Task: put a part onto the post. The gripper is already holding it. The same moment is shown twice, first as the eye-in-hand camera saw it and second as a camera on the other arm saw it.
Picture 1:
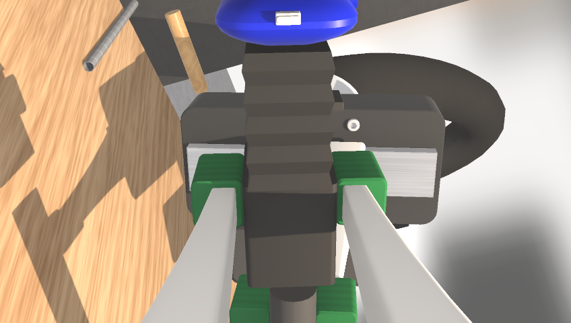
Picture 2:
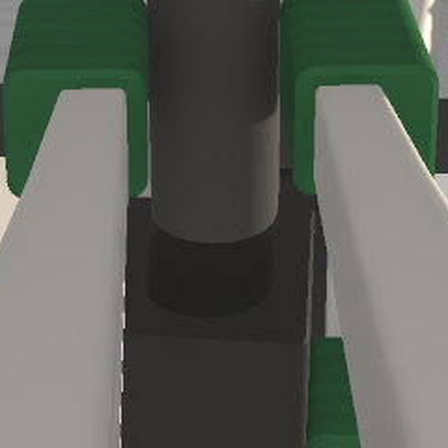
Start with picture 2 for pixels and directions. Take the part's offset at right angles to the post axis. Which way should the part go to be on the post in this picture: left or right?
right

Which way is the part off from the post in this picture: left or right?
left

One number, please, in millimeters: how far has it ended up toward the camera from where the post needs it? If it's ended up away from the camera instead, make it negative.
-1.5 mm

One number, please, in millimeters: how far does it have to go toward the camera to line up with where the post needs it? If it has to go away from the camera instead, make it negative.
+1.5 mm

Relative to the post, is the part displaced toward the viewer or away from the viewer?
Away from the viewer
